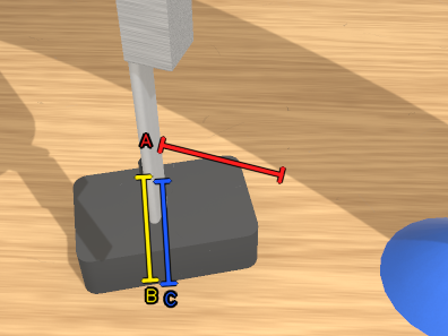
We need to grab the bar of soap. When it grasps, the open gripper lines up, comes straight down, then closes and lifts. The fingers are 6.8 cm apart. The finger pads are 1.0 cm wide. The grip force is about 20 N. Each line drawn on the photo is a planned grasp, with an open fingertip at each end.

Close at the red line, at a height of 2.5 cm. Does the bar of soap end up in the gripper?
No
